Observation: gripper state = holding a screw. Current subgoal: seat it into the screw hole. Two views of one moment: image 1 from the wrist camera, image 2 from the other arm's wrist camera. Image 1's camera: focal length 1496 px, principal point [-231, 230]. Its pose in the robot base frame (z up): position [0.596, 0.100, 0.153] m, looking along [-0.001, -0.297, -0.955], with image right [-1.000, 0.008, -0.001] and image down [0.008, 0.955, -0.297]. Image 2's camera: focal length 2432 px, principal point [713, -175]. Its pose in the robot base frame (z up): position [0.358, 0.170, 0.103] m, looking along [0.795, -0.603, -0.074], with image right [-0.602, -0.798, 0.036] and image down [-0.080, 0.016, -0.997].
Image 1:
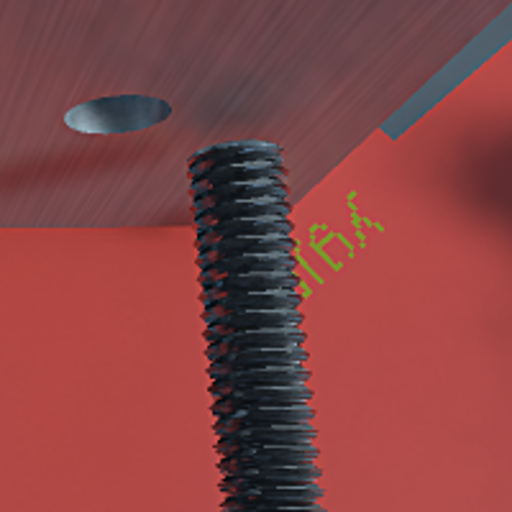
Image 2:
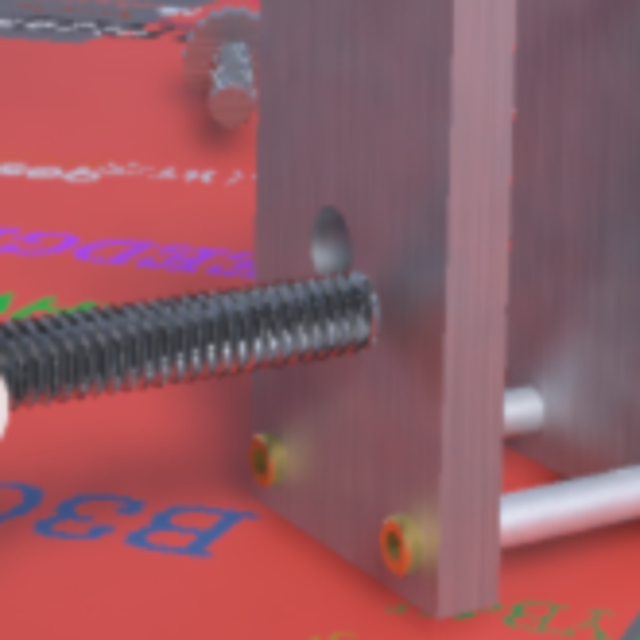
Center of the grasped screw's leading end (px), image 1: [235, 155]
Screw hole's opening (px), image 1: [117, 115]
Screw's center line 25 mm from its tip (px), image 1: [267, 463]
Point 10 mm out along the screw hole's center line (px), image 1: [127, 235]
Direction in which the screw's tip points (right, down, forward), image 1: [-0.01, -0.95, 0.30]
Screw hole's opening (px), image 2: [331, 247]
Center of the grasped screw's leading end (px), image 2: [361, 311]
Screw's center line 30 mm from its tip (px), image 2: [57, 357]
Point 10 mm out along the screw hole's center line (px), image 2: [238, 260]
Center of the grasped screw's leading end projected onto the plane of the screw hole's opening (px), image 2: [381, 307]
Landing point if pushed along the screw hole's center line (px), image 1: [232, 130]

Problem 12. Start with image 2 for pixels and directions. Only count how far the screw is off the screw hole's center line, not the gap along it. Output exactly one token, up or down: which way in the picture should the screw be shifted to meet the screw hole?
up

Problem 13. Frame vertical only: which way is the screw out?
Toward the bottom

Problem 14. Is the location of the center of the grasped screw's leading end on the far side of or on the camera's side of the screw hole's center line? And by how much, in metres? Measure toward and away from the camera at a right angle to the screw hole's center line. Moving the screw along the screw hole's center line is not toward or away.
Camera's side, 0.0087 m

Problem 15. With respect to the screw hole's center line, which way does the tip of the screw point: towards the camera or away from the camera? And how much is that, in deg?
0.0°

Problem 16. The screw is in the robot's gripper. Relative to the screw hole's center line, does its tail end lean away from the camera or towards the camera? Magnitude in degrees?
0.0°

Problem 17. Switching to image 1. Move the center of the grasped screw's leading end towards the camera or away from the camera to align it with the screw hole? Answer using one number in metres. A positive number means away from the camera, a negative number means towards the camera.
-0.0063

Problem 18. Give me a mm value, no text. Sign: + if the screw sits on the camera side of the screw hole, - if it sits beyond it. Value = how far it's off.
-6.3

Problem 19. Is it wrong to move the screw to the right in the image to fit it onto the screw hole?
Yes
